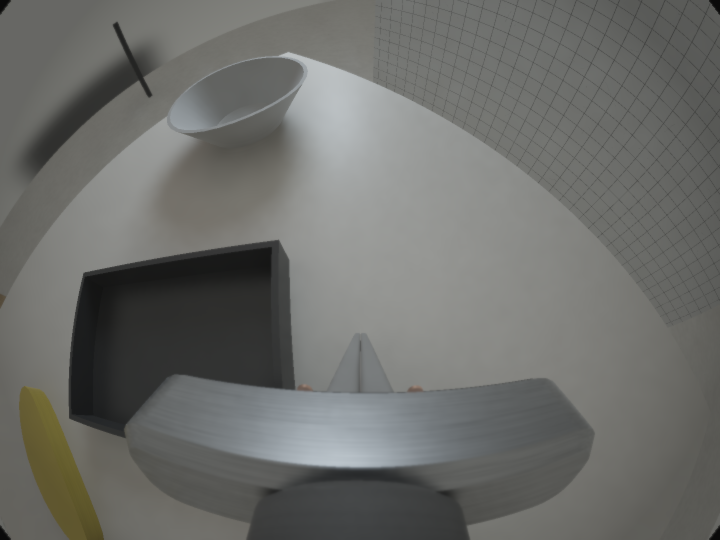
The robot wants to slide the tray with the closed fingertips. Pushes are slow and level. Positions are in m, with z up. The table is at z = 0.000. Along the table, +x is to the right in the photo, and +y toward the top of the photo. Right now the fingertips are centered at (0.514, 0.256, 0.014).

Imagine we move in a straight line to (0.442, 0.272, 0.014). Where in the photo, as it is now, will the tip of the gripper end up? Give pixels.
(233, 306)

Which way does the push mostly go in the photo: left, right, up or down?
left

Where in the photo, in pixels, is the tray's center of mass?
(161, 351)

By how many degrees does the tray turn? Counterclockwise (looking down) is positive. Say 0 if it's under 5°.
7
